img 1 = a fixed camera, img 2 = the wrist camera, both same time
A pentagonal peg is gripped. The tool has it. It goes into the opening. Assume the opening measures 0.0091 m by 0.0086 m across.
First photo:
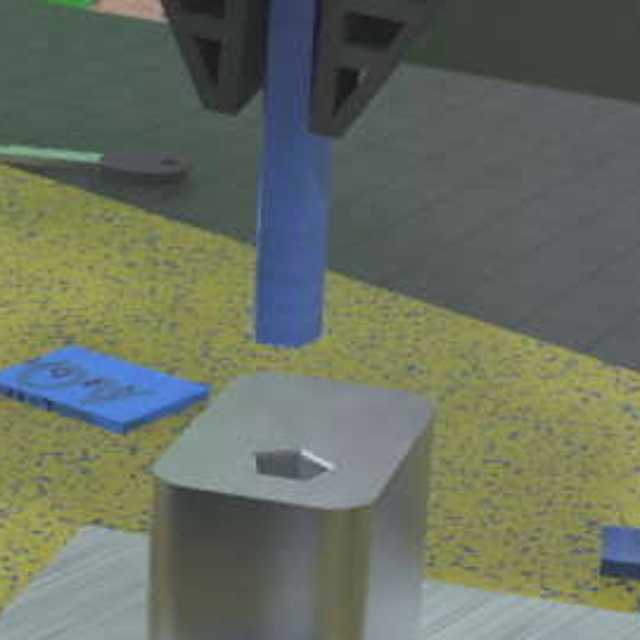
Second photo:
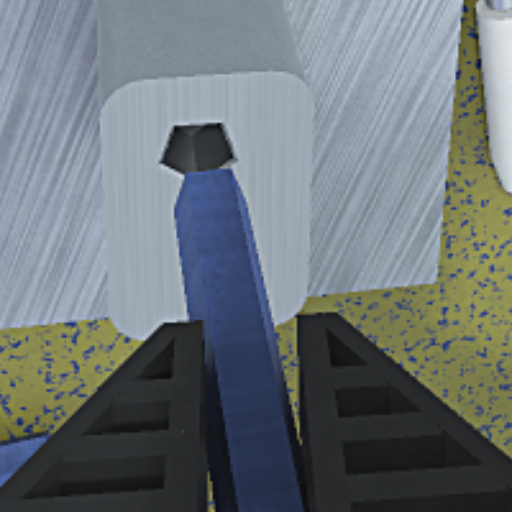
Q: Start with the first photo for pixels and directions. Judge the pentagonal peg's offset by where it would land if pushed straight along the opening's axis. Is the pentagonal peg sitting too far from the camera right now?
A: No
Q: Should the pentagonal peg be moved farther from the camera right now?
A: Yes
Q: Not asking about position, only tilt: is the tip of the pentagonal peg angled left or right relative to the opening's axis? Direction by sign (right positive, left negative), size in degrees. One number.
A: 1
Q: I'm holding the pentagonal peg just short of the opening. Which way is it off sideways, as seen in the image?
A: Left.
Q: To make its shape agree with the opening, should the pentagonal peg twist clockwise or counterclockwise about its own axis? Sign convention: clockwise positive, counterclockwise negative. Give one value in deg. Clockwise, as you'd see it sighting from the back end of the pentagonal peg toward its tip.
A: 2
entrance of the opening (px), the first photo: [290, 464]
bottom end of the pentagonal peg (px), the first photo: [284, 336]
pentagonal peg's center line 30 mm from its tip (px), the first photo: [295, 76]
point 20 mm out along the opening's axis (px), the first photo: [300, 299]
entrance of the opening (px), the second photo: [198, 153]
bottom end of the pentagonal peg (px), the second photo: [209, 196]
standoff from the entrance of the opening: 17.8 mm
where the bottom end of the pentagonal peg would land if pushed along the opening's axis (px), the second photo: [195, 104]
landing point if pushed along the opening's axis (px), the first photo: [274, 486]
